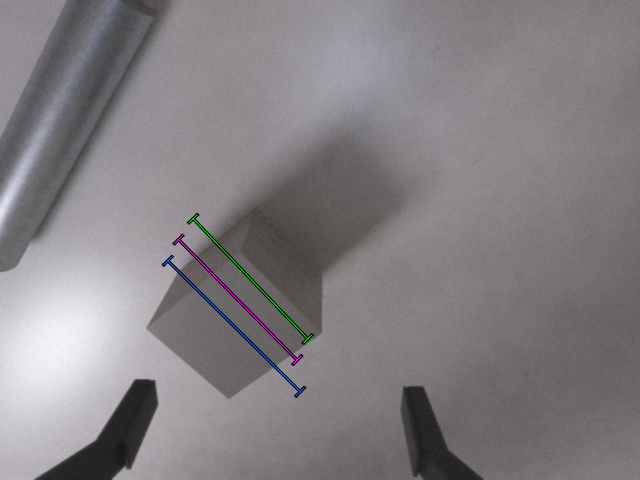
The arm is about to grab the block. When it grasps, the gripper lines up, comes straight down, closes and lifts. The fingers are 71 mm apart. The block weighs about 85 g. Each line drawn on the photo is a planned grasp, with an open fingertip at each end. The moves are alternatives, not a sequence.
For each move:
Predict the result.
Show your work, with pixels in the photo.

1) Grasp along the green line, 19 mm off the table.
Open fingertips: (193, 218) and (307, 338)
Way in: clear.
The fingers overlap it by 27 mm from their tips.
Width at the pads: 43 mm
Once gripped, the pads press on it head-on.
Weight: about 85 g
Center of mass: (243, 299), 7 mm horizontally from the middle of where it's gripped
The pads can hold that.
Answer: It's held firmly, and lifts cleanly.

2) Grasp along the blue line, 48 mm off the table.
Open fingertips: (167, 260) and (300, 391)
Way in: clear.
Between the pads: nothing. They close 2 mm short of it.
Answer: The fingers miss it, and close on air.
